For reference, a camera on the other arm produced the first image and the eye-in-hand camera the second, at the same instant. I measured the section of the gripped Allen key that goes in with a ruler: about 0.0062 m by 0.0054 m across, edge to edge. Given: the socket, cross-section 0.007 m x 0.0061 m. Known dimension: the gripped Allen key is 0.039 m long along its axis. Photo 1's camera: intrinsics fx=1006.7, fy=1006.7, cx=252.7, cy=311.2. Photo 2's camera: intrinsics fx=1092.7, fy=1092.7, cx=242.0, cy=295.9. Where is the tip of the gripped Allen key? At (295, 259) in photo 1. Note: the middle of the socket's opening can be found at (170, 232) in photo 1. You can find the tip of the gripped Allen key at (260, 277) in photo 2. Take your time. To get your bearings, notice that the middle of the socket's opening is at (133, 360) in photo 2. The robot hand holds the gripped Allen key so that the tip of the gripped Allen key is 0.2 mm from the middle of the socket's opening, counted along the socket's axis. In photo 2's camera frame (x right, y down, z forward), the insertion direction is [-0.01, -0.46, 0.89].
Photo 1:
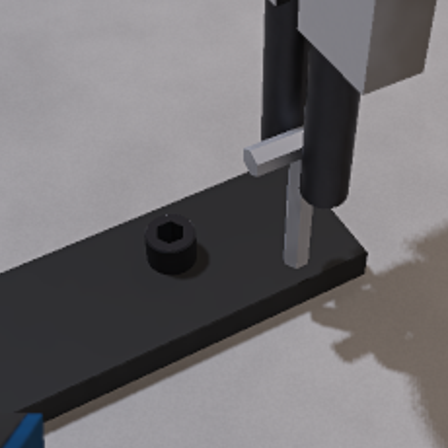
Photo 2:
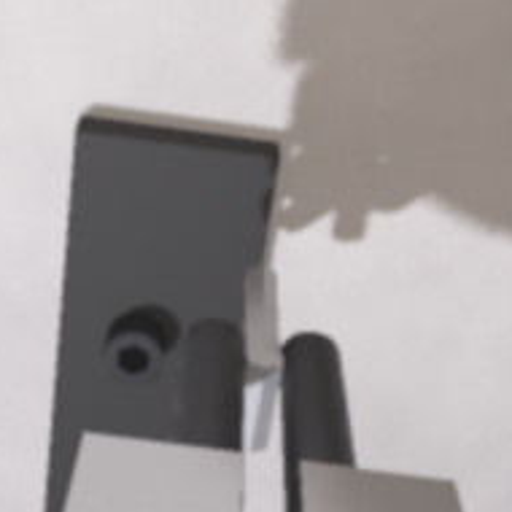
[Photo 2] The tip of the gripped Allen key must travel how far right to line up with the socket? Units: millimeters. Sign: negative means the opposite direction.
-23
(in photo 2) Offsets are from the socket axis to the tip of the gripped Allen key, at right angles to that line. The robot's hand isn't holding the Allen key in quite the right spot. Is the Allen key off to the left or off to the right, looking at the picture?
It's off to the right.
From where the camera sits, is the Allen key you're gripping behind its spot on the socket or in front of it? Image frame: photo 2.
In front
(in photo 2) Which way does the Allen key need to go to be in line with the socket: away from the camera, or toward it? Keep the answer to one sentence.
It needs to go away from the camera.
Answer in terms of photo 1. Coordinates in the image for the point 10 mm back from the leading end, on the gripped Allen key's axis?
(297, 229)
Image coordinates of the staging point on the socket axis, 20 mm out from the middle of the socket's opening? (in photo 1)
(164, 171)
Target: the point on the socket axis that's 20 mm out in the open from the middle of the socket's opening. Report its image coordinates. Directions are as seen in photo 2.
(124, 419)
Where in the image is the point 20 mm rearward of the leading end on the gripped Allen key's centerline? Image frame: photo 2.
(261, 328)
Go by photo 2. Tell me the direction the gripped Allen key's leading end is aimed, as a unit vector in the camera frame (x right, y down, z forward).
[0.01, -0.44, 0.90]
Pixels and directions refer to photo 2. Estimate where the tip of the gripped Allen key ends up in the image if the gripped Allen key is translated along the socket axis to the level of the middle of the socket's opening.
(260, 276)
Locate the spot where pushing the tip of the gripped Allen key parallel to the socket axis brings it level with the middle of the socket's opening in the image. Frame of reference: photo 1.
(295, 260)
